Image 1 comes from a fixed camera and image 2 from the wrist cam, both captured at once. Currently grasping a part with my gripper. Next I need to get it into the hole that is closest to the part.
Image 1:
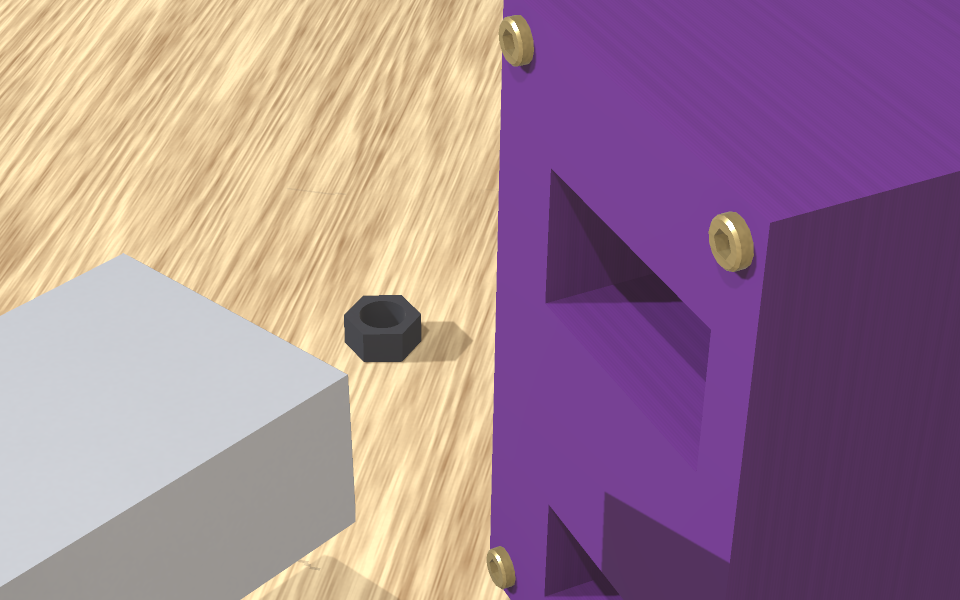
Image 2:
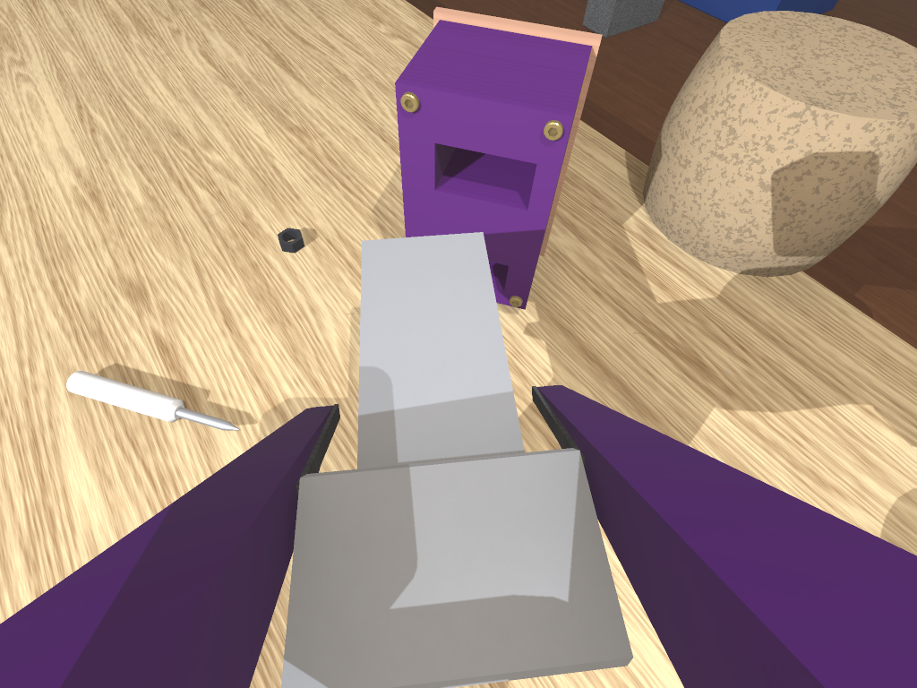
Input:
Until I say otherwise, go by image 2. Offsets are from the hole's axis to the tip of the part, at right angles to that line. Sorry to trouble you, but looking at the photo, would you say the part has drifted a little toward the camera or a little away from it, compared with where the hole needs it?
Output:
away

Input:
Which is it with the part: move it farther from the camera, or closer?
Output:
Move it closer to the camera, 3.0 mm.

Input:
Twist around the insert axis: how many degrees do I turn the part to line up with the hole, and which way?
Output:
3°, clockwise

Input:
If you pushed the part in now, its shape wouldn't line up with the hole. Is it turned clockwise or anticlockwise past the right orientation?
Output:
It's turned anticlockwise past it.

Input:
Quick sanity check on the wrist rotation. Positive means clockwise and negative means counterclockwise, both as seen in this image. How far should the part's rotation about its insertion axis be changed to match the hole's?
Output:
3°

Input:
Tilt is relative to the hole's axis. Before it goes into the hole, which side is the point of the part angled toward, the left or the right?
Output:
It's angled toward the left.

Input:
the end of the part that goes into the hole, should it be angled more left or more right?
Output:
right

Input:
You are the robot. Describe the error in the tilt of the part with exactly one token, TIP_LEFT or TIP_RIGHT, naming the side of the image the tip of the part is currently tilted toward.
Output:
TIP_LEFT

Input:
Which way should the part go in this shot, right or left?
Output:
It should go right.

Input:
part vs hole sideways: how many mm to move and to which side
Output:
8.0 mm, right

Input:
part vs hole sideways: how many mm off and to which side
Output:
8.0 mm, left
